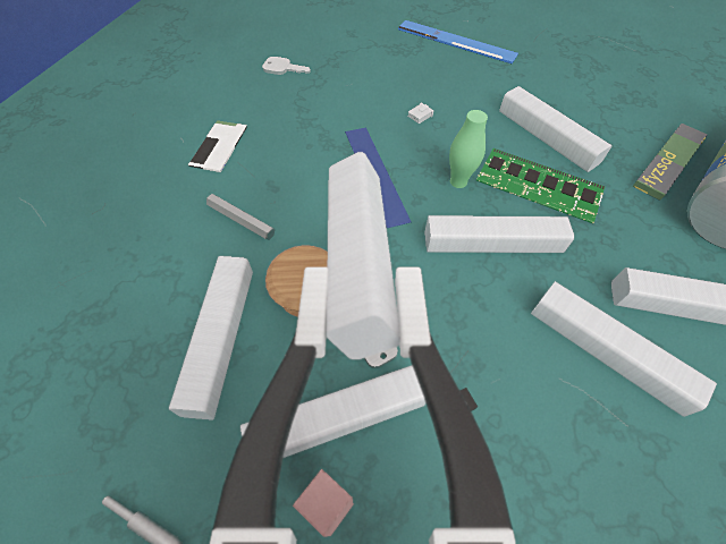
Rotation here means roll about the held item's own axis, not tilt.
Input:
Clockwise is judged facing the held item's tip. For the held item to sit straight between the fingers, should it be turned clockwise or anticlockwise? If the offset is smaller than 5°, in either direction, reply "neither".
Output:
anticlockwise
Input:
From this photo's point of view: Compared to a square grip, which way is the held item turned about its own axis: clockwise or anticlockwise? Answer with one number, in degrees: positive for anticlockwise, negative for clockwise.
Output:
+28
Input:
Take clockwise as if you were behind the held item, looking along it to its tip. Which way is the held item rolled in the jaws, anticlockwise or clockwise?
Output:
anticlockwise
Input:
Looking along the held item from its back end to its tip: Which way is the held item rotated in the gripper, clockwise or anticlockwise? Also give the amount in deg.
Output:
28° anticlockwise
